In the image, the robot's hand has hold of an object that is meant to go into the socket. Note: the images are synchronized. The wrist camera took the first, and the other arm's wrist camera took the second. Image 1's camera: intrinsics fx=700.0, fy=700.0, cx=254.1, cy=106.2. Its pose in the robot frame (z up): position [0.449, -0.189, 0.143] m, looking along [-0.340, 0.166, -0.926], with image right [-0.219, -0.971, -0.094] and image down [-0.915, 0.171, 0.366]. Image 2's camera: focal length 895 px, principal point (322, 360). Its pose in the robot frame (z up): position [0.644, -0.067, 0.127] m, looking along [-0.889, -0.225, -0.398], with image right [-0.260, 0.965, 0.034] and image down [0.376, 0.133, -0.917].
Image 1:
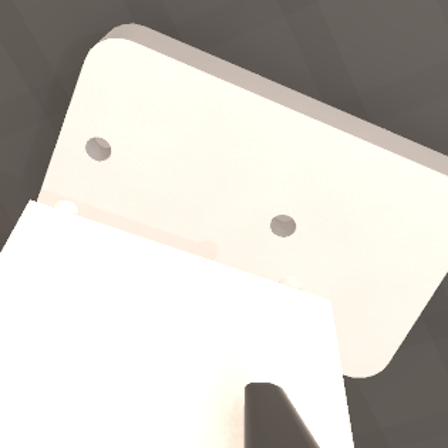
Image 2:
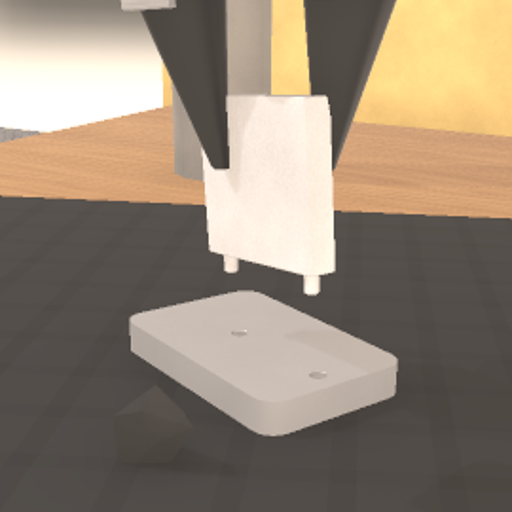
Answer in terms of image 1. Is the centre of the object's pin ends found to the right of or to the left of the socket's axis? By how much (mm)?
right, 2.0 mm

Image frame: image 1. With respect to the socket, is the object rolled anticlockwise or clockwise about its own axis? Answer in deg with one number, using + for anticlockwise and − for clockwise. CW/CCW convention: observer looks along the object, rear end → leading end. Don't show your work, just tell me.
0

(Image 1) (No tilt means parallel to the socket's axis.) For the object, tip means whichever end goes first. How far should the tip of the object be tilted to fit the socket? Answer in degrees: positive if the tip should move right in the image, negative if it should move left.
+6°

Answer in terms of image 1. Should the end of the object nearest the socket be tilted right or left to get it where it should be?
right

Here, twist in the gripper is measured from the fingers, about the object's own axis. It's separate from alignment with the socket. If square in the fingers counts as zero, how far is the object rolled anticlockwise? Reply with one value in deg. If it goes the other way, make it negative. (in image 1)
-23
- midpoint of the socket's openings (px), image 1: (191, 188)
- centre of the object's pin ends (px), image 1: (180, 247)
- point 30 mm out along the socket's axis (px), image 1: (161, 269)
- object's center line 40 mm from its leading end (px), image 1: (151, 429)
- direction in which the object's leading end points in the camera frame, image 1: [0.00, -0.40, 0.91]
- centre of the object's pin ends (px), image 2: (269, 282)
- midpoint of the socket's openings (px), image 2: (276, 353)
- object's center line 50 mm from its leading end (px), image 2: (260, 120)
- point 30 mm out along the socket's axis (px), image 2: (277, 265)
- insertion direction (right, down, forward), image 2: [-0.03, 0.92, 0.40]
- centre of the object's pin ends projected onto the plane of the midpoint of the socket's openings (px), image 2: (268, 352)
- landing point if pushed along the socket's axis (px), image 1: (202, 184)
